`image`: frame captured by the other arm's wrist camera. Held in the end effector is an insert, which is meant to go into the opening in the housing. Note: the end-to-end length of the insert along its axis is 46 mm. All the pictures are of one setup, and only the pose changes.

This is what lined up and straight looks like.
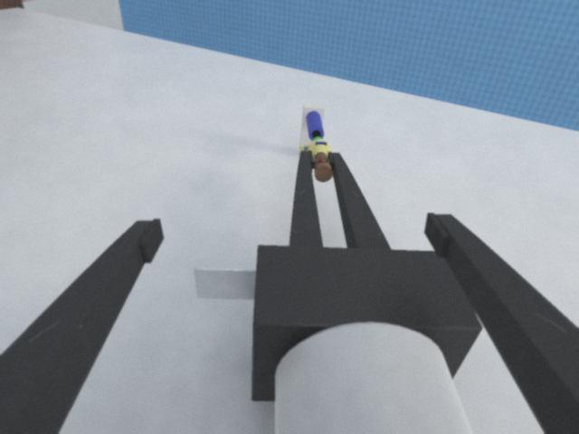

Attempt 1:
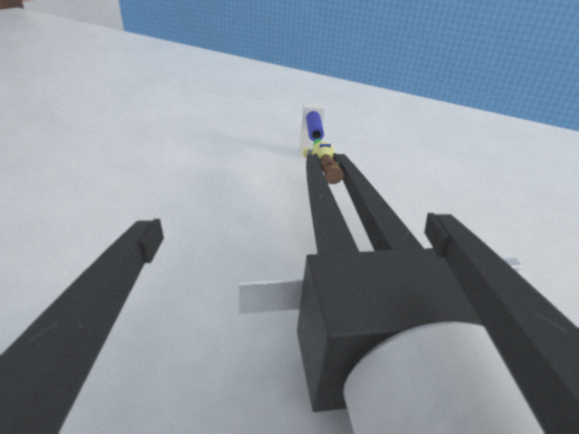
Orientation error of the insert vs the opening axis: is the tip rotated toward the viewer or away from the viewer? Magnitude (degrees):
Toward, 2°
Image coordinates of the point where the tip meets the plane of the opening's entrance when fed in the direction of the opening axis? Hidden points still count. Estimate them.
[316, 136]
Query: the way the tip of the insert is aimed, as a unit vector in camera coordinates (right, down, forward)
[-0.17, -0.60, 0.78]

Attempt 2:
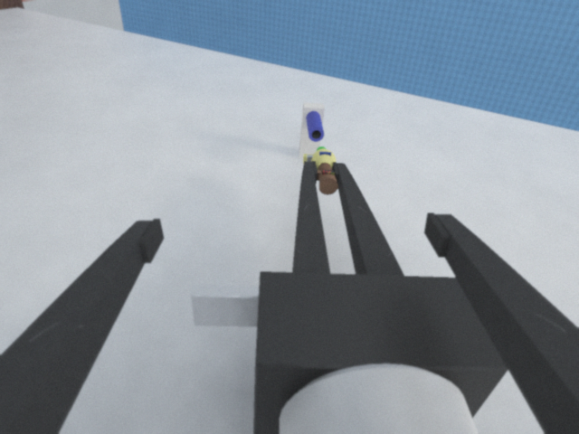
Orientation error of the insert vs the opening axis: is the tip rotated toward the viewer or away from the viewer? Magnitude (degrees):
0°
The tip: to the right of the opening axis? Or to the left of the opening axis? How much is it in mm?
Right, 1 mm
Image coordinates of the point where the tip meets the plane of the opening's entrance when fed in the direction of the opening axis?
[318, 134]
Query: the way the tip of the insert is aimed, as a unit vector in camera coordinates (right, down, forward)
[-0.03, -0.61, 0.80]

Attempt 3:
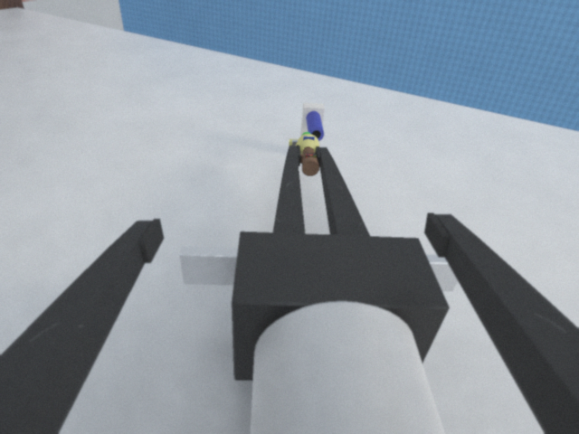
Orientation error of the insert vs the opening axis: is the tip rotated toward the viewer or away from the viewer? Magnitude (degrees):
Toward, 1°
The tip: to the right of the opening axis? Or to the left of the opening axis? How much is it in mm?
Left, 7 mm
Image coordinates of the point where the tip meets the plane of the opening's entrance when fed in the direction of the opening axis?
[306, 134]
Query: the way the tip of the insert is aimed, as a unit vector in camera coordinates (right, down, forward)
[-0.02, -0.62, 0.78]
